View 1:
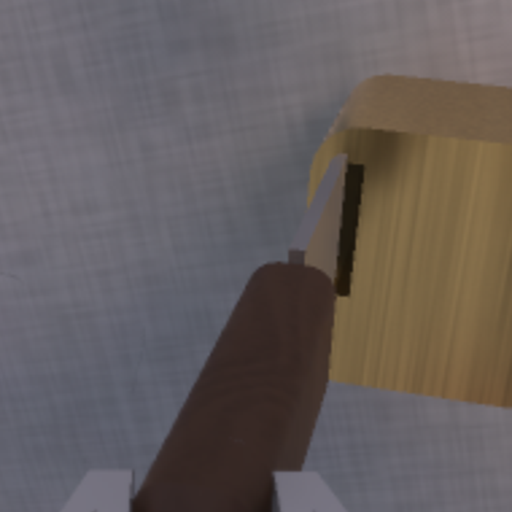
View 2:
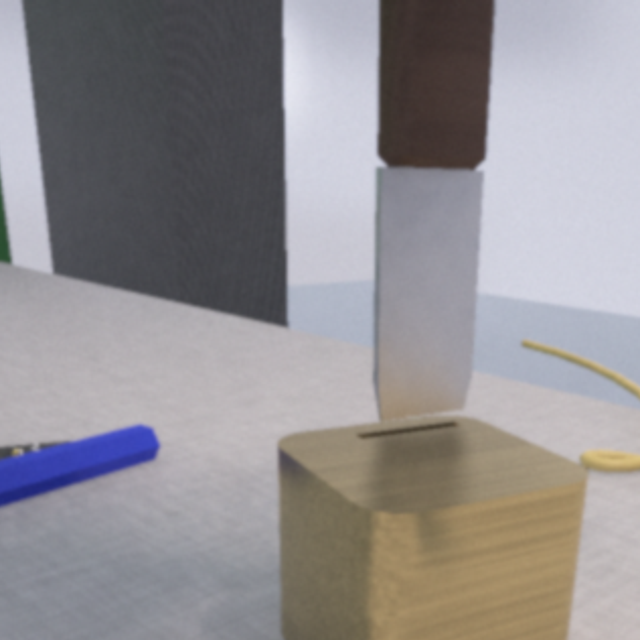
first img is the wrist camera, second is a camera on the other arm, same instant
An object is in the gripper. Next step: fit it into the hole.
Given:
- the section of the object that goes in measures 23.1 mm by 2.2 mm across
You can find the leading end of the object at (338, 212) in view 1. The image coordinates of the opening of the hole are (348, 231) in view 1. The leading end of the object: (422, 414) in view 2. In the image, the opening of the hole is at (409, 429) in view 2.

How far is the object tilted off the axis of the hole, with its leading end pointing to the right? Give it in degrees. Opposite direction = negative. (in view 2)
1
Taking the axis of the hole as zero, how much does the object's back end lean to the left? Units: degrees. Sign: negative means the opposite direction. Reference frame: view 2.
1
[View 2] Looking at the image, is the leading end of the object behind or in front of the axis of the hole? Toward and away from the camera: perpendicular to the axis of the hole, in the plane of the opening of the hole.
Behind
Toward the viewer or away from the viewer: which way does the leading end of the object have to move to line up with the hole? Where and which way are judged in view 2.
Toward
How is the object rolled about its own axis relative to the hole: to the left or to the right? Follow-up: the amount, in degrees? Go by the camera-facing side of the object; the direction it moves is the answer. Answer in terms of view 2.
Right, 1°
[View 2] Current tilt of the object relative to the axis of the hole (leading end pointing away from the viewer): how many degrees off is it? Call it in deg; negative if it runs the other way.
1
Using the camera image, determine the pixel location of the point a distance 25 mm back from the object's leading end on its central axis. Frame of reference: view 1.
(316, 266)
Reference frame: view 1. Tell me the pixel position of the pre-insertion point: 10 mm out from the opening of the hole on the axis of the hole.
(340, 251)
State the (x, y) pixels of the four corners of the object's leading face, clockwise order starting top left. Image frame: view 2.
(379, 420), (460, 408), (463, 409), (382, 421)
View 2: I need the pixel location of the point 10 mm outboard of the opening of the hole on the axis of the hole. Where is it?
(411, 382)
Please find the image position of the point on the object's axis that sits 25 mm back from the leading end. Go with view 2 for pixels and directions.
(427, 294)
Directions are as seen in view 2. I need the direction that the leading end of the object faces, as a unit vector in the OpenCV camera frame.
[-0.03, 0.93, 0.37]
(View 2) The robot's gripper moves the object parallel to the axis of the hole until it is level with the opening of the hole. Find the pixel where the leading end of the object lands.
(422, 425)
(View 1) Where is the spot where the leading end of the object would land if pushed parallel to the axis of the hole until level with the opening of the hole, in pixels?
(340, 207)
